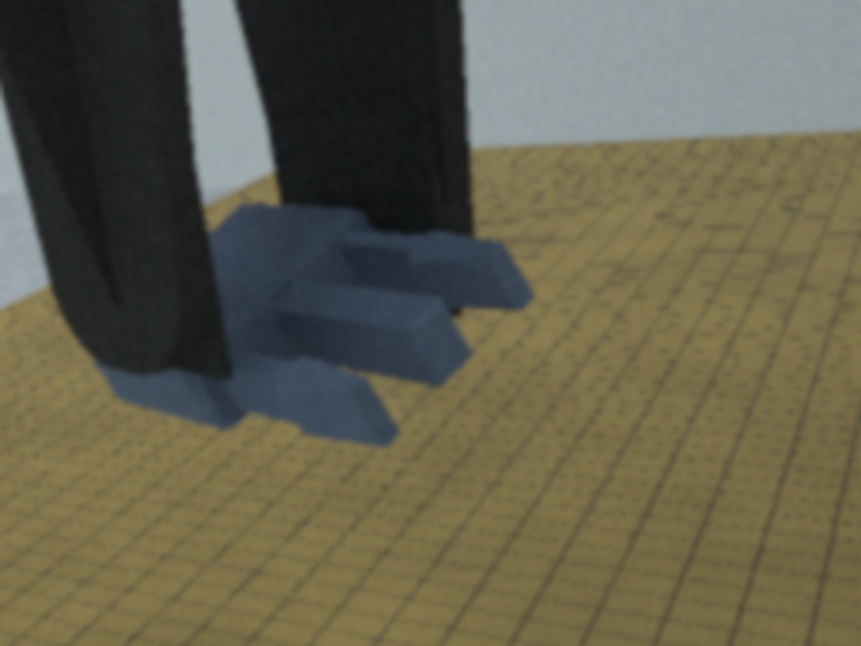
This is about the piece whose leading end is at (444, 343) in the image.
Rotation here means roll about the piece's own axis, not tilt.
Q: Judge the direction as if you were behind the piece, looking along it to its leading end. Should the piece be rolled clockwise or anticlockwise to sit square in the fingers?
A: Anticlockwise
